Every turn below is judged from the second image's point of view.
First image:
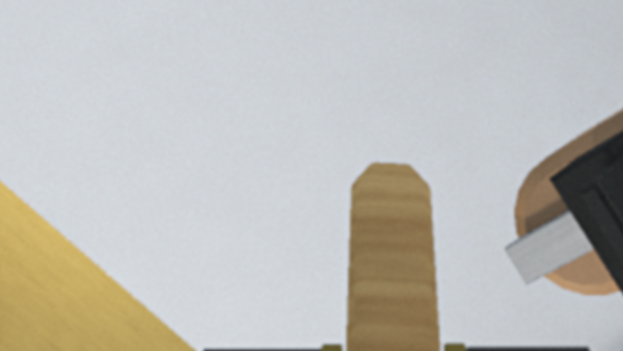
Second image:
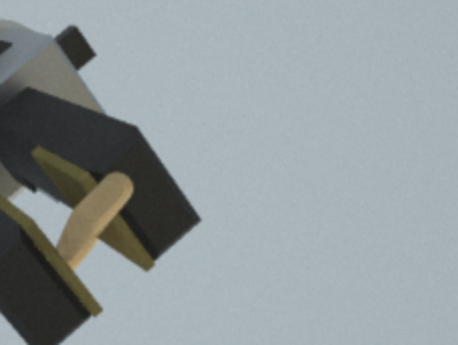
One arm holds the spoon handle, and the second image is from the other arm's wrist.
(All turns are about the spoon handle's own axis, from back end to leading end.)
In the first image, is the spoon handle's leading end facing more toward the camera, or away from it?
Away

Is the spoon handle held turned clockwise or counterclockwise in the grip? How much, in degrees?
Counterclockwise, 5°
